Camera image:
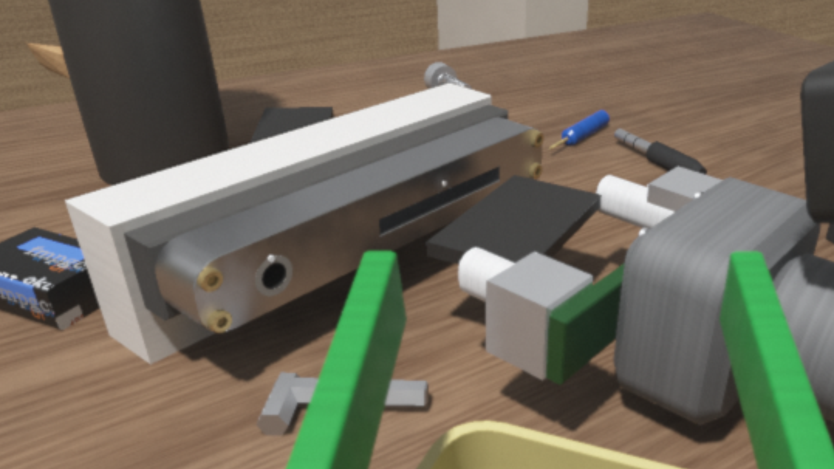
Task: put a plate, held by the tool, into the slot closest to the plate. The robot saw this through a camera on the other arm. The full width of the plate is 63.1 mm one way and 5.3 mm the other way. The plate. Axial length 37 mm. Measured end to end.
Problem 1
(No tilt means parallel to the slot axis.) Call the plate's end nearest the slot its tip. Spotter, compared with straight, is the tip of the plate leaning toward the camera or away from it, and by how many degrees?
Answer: Toward the camera, 10°
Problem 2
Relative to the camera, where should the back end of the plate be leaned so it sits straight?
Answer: Toward the camera
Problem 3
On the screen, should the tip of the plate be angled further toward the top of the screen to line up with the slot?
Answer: Yes
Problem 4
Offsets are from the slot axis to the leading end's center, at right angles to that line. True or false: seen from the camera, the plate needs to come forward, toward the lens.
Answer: False
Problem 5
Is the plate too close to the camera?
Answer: Yes.
